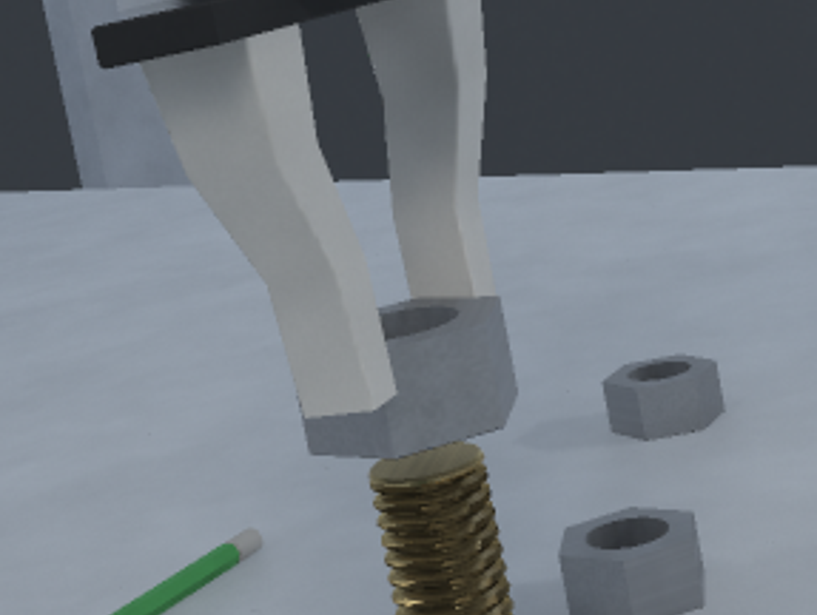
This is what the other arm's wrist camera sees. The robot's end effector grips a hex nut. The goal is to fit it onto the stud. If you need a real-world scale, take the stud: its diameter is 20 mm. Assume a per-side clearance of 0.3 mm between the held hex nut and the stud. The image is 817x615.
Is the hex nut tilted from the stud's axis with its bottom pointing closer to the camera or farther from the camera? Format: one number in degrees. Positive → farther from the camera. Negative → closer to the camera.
0.0
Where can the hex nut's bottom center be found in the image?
(416, 424)
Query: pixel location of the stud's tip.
(425, 459)
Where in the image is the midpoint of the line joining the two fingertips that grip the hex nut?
(409, 363)
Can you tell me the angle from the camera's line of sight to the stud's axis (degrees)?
73.9°
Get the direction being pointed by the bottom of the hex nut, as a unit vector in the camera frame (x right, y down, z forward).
[0.19, 0.98, 0.10]
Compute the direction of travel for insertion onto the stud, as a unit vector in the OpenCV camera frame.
[0.19, 0.98, 0.10]
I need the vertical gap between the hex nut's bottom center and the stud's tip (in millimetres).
6.0 mm
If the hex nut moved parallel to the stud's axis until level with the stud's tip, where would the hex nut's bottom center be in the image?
(423, 460)
